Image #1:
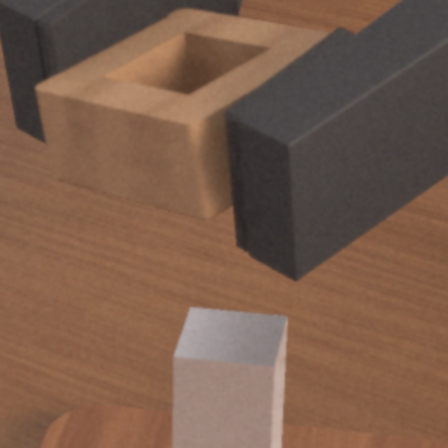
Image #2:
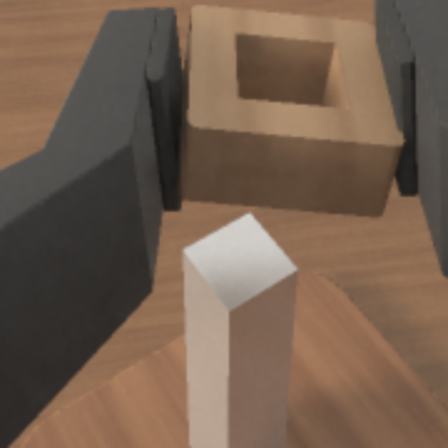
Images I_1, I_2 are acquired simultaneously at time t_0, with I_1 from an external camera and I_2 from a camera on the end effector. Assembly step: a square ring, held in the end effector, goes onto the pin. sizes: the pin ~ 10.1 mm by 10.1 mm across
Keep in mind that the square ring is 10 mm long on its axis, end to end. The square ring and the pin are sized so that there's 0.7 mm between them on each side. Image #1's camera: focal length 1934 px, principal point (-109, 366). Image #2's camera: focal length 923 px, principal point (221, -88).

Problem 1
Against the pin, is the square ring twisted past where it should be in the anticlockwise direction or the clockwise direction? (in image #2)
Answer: clockwise
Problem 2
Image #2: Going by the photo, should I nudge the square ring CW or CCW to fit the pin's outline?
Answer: Nudge it 34° CCW.
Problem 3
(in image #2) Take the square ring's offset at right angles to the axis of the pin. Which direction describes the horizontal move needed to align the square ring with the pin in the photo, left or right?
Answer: Left
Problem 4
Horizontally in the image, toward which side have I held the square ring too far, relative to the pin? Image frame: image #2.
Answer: The right.
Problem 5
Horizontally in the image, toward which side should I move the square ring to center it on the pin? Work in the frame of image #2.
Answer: The left.
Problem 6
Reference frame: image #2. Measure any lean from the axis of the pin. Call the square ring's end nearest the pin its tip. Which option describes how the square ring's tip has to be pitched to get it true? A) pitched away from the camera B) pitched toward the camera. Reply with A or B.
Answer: A
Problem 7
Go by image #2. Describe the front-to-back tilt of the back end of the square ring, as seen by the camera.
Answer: Leaning away from the camera
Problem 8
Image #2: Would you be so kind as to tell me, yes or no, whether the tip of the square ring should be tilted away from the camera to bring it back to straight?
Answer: Yes
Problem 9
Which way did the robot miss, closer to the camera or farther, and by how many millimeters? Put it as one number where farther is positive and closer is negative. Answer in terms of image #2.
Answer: +1 mm
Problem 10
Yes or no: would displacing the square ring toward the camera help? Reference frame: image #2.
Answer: Yes
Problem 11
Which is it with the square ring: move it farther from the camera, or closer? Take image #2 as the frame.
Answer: Move it closer to the camera, 1 mm.
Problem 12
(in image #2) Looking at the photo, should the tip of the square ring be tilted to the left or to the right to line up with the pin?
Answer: To the right.
